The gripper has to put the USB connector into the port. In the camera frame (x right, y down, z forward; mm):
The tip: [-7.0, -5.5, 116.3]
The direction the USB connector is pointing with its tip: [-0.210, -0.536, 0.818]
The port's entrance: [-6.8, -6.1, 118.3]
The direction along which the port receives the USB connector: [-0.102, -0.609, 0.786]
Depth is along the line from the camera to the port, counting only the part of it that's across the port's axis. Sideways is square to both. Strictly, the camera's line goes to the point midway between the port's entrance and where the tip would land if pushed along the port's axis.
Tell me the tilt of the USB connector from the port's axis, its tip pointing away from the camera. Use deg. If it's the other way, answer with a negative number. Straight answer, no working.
4
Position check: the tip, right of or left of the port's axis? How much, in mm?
Left, 0.4 mm
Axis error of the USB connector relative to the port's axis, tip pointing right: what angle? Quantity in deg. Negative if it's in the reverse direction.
-6
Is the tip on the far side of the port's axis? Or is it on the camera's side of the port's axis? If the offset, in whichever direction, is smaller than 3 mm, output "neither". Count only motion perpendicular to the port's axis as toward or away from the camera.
neither
